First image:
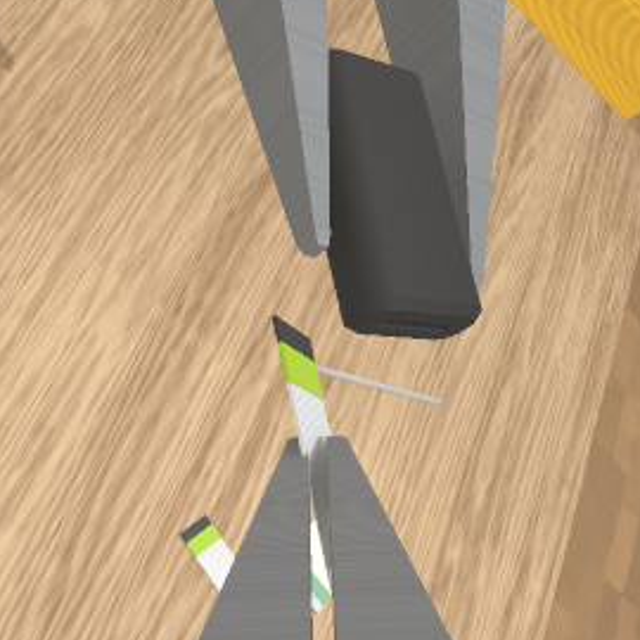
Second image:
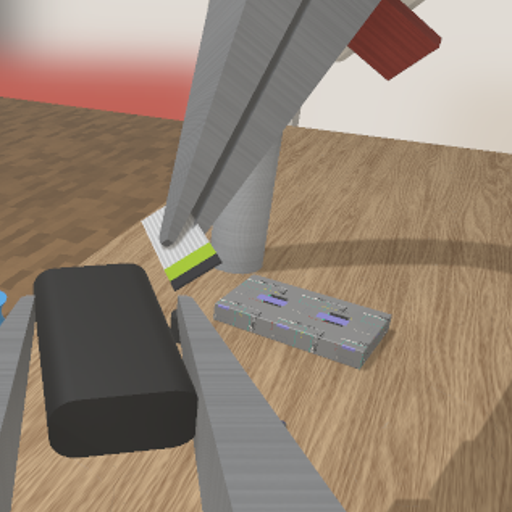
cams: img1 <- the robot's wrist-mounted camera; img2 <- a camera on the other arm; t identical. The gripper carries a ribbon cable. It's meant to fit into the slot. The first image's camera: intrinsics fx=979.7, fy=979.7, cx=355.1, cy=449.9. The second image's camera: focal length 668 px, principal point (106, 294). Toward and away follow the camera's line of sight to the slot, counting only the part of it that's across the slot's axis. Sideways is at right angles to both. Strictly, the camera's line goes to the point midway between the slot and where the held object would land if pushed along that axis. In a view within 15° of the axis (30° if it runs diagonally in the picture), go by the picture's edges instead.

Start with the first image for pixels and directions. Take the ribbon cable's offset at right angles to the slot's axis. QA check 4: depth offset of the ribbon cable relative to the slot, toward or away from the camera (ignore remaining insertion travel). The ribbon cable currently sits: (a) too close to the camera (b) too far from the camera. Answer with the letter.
a
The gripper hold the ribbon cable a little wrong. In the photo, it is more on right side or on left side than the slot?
Left side
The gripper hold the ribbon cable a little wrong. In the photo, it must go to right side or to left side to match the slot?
Right side
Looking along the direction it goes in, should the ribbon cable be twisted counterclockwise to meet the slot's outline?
Yes.
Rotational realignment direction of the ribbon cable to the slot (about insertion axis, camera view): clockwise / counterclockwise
counterclockwise
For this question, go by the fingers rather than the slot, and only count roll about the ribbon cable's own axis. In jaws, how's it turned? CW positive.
-22°
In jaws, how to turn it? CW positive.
+22°
